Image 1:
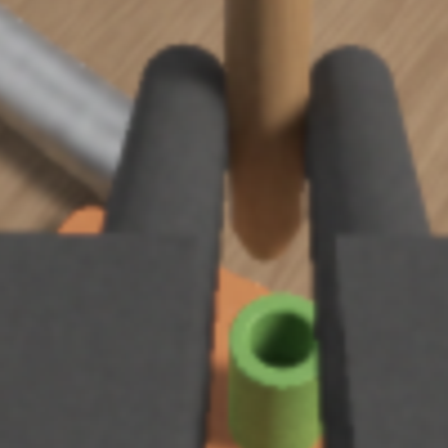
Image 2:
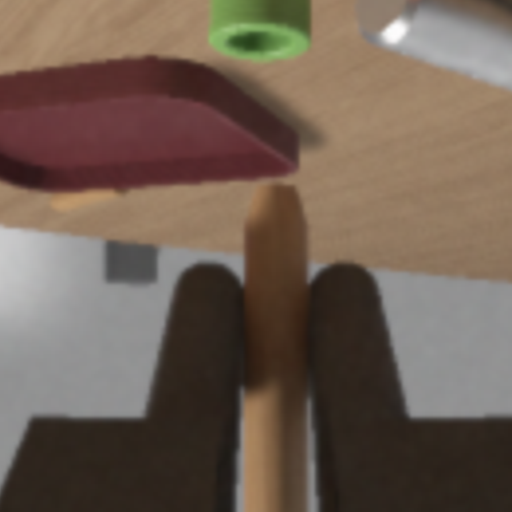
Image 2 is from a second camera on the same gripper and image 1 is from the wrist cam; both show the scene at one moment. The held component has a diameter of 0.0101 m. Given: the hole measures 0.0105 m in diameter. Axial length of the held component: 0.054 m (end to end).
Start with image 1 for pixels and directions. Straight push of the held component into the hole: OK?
No. Swing the held component's tail end 2.9° to the near side, pivoting on its tip. Shift the held component 3.1 mm right and 3.0 mm to the near side. Then push it straight in.
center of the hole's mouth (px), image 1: [281, 338]
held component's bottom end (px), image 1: [265, 242]
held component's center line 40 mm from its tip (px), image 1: [267, 46]
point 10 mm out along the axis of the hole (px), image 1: [283, 306]
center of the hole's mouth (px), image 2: [260, 44]
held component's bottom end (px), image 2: [276, 187]
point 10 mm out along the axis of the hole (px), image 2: [259, 103]
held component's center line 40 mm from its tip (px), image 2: [276, 440]
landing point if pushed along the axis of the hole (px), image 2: [278, 51]
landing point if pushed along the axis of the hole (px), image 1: [262, 320]
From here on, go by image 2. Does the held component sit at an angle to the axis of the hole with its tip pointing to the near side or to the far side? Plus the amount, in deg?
near side, 2.9°
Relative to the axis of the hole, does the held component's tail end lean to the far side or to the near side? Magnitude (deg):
far side, 2.9°
